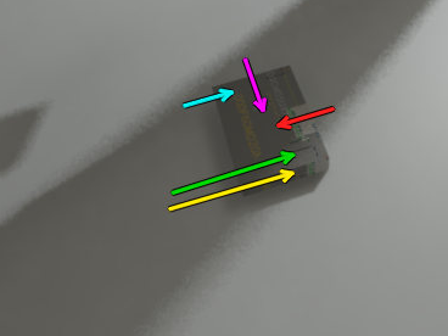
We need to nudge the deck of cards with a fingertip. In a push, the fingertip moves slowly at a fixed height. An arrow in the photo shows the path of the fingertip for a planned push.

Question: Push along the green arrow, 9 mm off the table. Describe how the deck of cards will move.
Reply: It slides, and turns counterclockwise by about 40° (seen from above).
